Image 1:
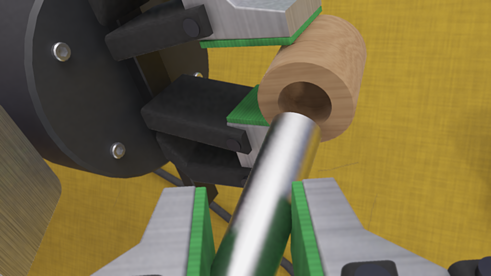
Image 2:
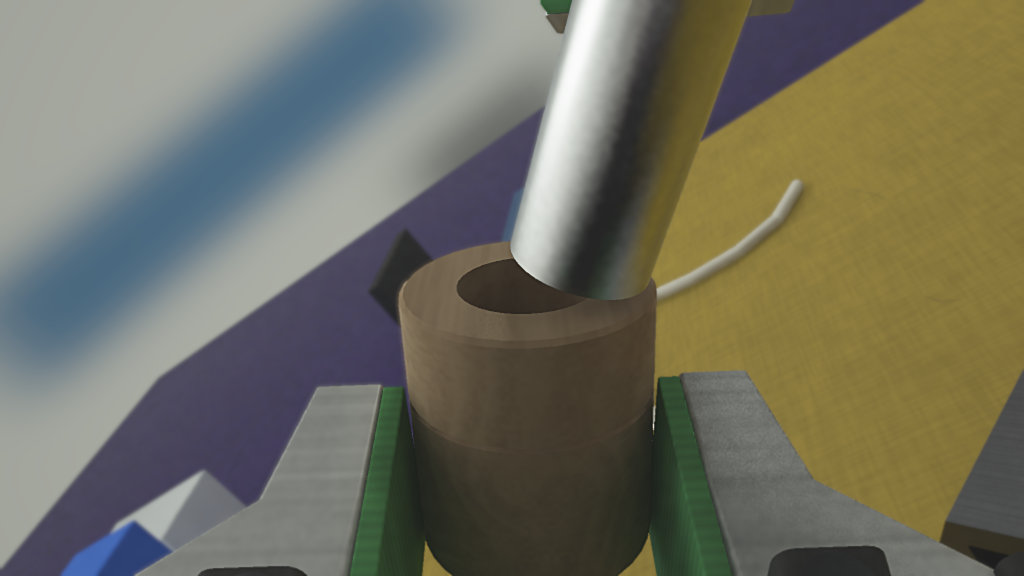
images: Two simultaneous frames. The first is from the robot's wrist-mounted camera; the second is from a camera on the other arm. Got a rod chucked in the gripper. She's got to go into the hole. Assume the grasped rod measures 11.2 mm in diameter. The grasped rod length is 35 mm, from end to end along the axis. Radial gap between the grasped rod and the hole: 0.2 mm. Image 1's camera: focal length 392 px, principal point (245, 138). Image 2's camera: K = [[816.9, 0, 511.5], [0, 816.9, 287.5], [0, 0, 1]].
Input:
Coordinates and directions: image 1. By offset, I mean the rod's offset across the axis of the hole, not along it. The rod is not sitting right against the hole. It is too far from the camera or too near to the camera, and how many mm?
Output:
Too far from the camera, by 4.6 mm.
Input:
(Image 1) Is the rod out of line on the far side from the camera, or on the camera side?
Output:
On the far side from the camera, 4.6 mm.
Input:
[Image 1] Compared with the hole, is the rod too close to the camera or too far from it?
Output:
Too far
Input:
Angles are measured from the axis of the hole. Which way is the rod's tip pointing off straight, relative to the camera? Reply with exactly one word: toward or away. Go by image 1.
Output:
toward
